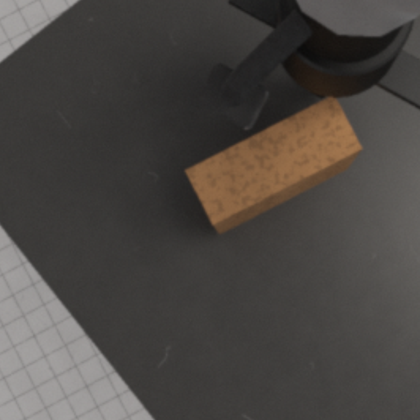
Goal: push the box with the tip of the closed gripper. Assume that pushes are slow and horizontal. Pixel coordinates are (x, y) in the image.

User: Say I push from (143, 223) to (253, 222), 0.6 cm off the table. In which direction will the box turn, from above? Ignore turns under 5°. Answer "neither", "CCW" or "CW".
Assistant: CCW
